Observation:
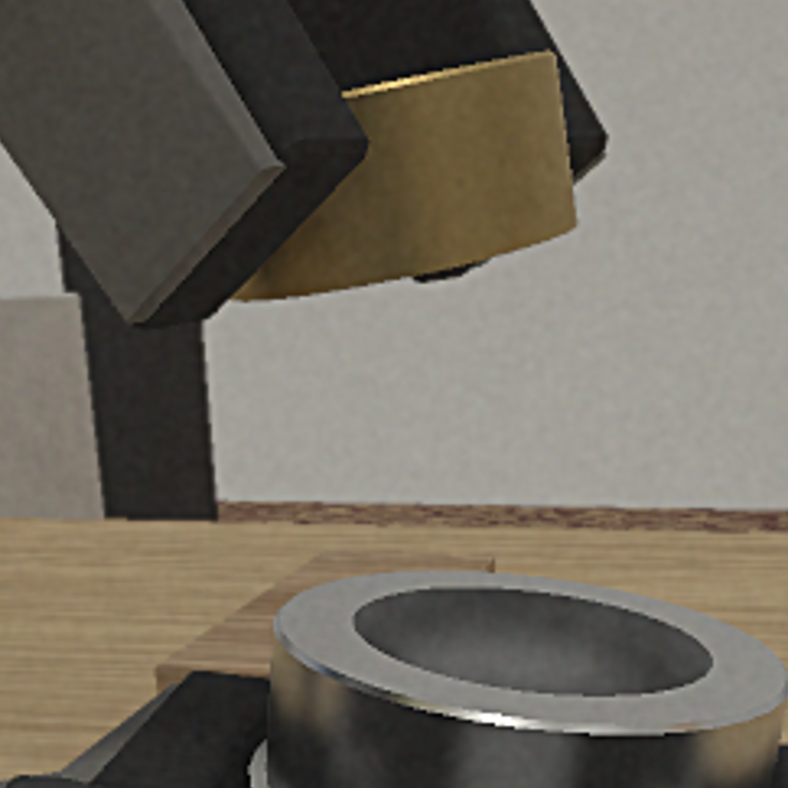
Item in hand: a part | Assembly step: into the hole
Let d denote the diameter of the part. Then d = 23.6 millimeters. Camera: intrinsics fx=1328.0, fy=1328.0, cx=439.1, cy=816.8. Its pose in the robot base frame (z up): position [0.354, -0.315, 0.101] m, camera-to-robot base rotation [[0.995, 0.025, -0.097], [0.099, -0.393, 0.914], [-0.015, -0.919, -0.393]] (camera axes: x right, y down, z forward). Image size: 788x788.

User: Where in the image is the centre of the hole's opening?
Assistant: (532, 635)
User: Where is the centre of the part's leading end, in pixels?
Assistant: (400, 259)
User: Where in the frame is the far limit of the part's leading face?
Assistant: (408, 243)
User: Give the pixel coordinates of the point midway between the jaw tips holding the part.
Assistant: (398, 228)
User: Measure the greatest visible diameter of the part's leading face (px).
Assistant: 355
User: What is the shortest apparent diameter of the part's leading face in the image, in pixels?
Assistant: 34
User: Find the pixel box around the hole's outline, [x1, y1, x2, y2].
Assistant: [352, 587, 712, 696]
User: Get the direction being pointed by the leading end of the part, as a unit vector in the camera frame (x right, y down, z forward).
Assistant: [0.19, 0.87, 0.46]
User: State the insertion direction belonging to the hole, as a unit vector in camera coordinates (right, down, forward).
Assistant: [-0.10, 0.91, 0.41]
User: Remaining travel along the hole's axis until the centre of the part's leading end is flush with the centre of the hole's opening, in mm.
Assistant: 22.5 mm
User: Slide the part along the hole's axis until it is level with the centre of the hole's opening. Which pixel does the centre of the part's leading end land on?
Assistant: (374, 591)
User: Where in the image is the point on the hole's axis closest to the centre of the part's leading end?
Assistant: (578, 282)
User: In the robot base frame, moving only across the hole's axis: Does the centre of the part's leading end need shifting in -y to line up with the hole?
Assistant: yes
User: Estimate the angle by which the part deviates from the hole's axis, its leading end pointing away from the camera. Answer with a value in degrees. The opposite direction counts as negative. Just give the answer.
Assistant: 5
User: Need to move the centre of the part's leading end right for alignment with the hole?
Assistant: yes
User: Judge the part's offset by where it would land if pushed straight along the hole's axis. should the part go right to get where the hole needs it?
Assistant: yes
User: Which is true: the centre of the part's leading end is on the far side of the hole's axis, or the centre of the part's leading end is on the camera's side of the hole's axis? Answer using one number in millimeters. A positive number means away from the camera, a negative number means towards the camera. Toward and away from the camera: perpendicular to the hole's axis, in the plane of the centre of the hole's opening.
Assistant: 7.3
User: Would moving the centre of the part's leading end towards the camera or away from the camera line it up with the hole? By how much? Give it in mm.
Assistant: 7.3 mm towards
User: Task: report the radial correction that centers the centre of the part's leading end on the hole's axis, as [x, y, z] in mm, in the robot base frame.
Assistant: [11.8, -6.6, -1.4]
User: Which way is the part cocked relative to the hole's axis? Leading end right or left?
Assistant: right
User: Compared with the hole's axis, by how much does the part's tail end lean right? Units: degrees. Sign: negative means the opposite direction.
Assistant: -16
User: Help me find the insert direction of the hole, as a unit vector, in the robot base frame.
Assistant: [-0.11, 0.01, -0.99]
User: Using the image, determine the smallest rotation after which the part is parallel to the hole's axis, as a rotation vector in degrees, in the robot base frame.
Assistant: [-6, 16, 1]
